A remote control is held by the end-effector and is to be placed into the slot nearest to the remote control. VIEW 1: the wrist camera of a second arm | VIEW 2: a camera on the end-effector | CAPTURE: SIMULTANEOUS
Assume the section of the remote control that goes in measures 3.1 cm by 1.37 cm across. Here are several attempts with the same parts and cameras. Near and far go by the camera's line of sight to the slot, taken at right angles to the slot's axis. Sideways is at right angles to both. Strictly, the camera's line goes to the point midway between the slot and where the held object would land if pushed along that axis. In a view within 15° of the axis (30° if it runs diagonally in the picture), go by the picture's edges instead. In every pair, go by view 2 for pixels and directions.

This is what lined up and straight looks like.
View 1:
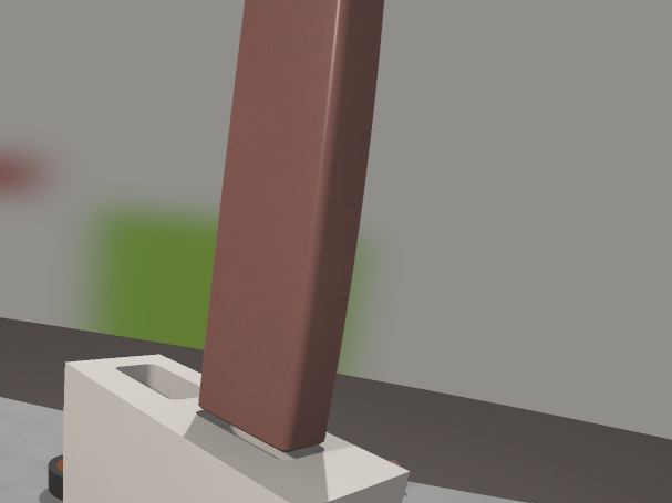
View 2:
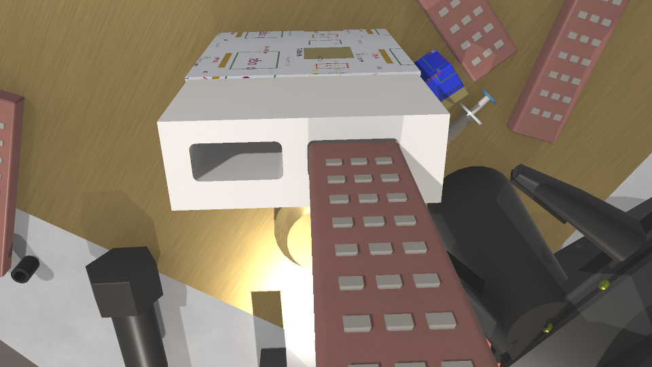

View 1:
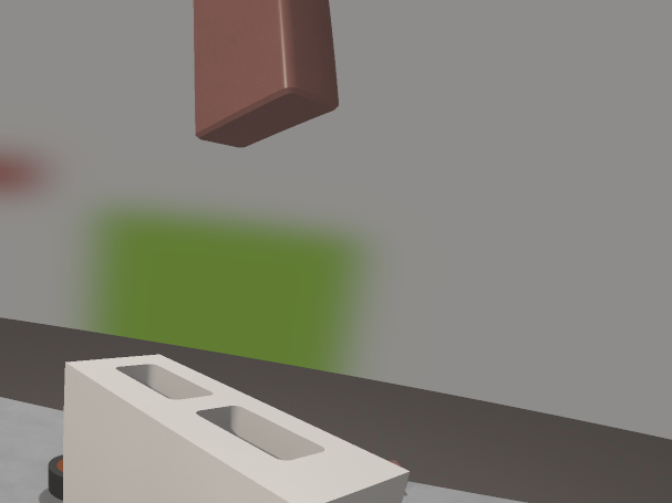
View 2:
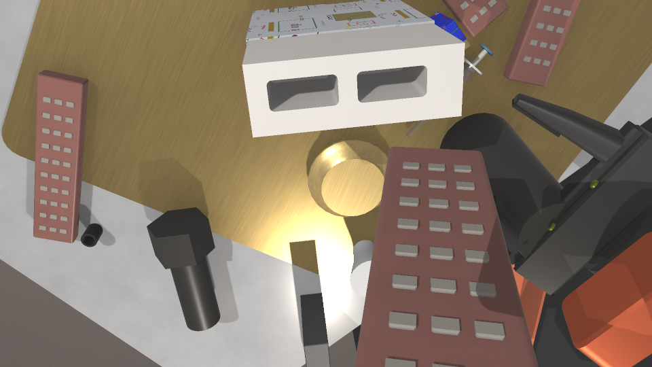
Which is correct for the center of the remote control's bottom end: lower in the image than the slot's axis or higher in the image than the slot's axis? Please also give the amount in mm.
lower, 10.0 mm

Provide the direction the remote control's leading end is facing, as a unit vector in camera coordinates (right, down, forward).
[0.18, -0.43, 0.88]

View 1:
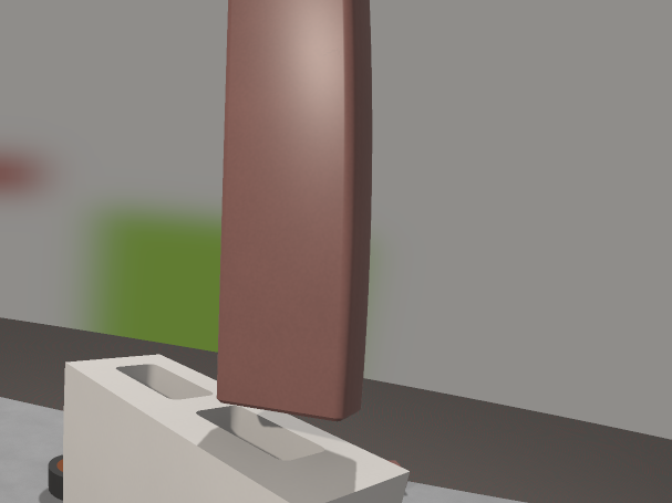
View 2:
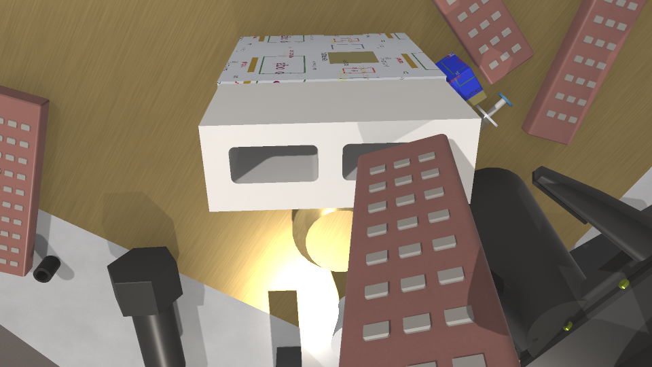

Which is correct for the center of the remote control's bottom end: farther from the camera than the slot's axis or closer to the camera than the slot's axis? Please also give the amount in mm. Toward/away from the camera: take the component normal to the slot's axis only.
closer, 0.7 mm

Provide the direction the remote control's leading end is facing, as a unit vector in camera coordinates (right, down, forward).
[0.11, -0.44, 0.89]

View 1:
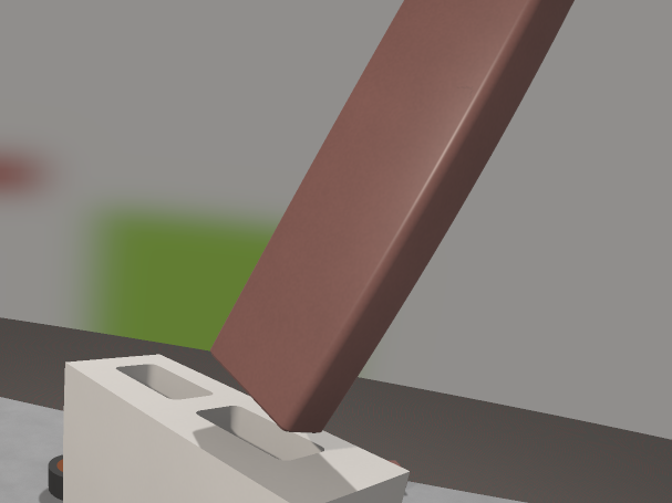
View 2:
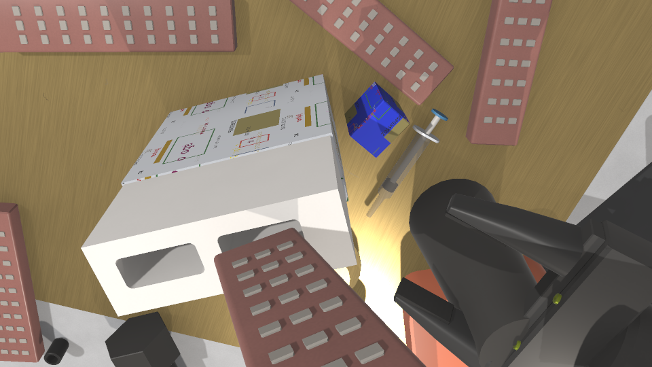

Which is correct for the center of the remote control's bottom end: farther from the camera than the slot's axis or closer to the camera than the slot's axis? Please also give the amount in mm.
closer, 0.1 mm

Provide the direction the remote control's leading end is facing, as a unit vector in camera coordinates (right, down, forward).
[-0.29, -0.17, 0.94]

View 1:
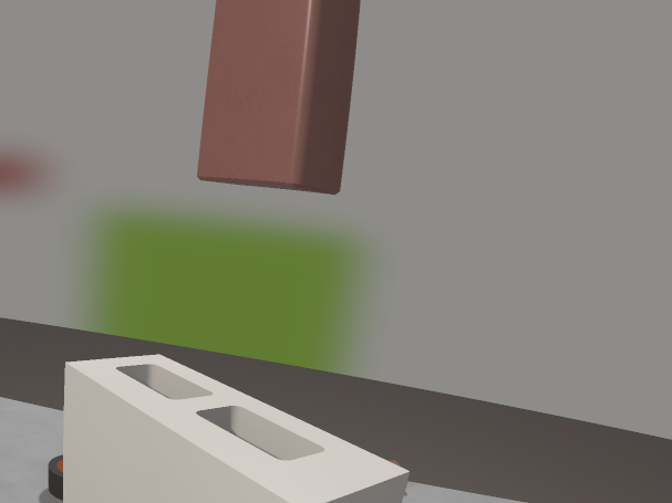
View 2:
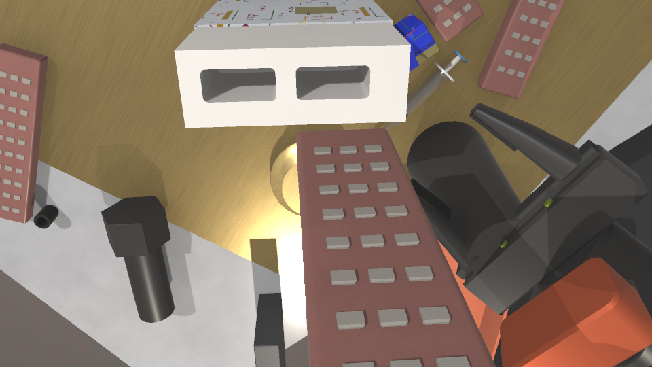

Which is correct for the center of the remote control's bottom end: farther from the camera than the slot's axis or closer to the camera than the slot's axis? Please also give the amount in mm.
farther, 6.8 mm

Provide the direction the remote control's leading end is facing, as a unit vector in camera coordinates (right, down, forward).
[-0.06, -0.48, 0.87]

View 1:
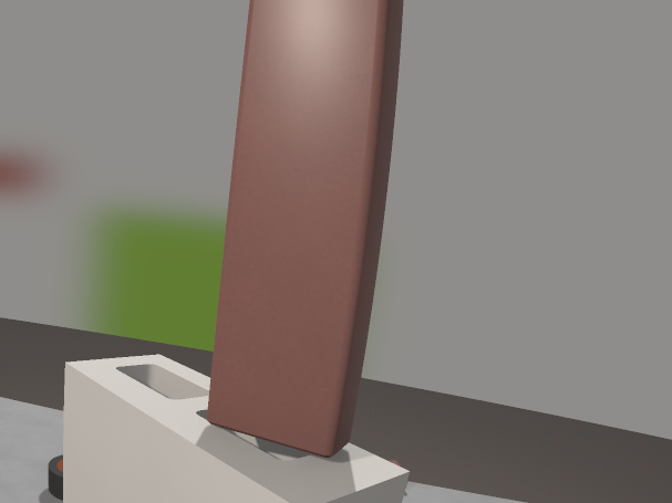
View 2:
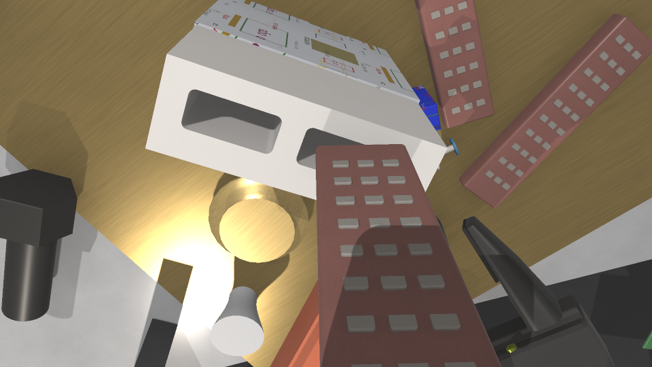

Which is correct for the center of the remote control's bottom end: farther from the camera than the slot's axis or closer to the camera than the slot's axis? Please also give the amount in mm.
farther, 2.2 mm

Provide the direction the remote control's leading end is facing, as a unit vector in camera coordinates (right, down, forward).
[-0.01, -0.44, 0.90]
